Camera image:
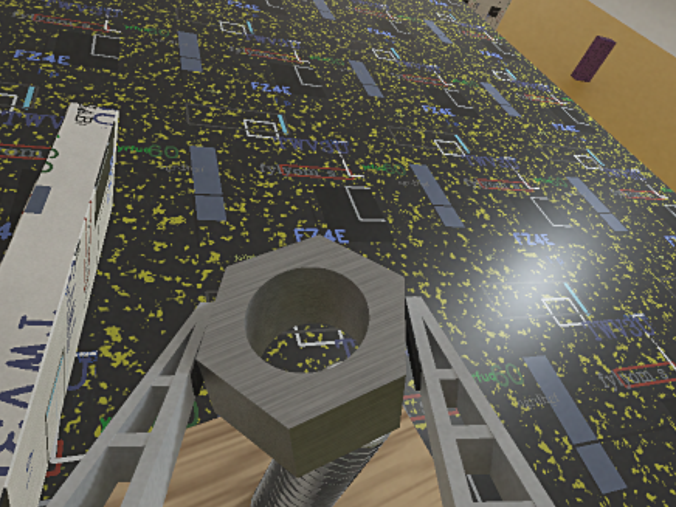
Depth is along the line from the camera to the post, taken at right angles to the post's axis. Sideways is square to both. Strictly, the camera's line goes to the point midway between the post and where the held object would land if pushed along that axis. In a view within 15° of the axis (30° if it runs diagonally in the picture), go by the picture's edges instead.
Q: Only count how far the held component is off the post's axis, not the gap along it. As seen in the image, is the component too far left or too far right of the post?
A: Too far left

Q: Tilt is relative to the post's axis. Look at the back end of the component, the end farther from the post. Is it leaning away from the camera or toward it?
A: Toward it

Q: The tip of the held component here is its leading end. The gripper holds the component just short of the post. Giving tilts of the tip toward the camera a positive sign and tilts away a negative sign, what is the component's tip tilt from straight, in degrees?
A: -10.6°

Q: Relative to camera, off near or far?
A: Near

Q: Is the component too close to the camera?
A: Yes.

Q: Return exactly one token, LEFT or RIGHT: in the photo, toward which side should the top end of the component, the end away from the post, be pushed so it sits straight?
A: RIGHT

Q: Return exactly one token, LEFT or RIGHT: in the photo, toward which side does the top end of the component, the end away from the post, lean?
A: LEFT
